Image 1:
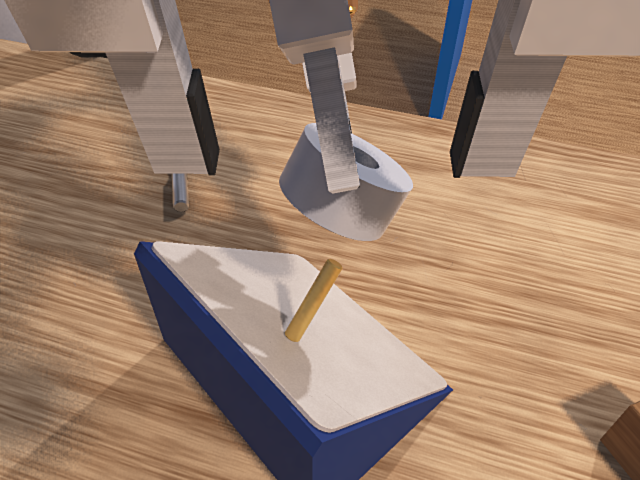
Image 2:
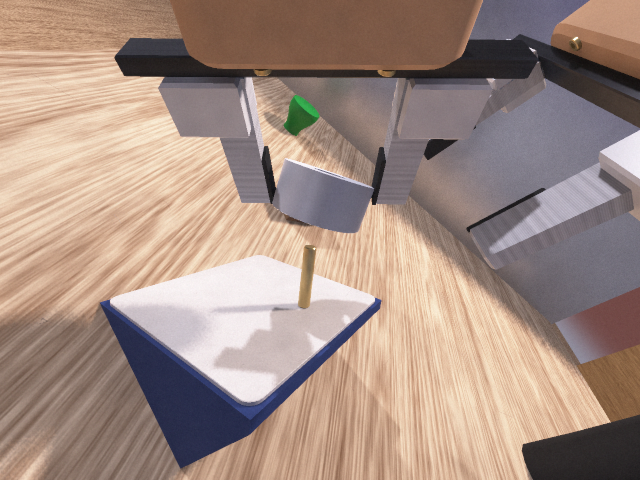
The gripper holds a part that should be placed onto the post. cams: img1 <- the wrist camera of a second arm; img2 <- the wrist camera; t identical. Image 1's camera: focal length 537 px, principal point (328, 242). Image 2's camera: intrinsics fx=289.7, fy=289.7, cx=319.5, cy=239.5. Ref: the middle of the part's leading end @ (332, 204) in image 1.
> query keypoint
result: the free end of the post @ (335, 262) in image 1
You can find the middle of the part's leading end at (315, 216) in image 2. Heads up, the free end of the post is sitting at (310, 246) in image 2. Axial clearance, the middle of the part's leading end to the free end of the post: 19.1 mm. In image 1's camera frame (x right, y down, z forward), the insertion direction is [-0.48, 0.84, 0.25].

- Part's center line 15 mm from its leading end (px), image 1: (351, 170)
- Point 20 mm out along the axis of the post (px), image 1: (361, 218)
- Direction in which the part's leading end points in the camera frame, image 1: [-0.46, 0.77, 0.44]
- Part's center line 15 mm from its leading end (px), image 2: (325, 186)
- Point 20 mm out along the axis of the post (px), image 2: (314, 209)
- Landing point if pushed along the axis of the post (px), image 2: (311, 253)
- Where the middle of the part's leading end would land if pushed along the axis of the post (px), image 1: (307, 247)
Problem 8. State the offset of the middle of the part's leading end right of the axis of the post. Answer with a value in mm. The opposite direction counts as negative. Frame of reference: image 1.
-12
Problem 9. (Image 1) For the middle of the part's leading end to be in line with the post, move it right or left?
Right
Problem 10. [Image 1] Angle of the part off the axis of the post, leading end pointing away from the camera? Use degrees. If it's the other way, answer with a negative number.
11.4
